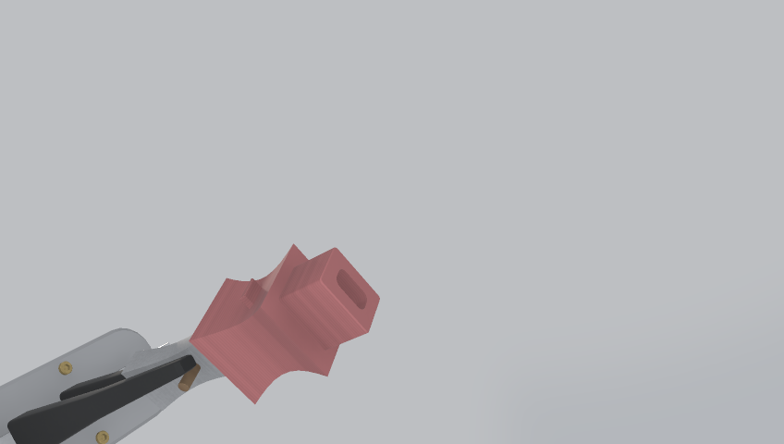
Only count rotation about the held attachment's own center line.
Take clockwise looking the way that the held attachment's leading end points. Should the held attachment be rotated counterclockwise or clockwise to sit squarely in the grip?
Counterclockwise

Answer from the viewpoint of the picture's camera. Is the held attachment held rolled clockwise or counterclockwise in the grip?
Counterclockwise

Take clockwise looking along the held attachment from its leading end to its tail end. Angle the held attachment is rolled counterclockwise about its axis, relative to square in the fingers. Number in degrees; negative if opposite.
23

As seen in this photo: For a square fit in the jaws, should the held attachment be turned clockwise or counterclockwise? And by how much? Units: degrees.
23° clockwise
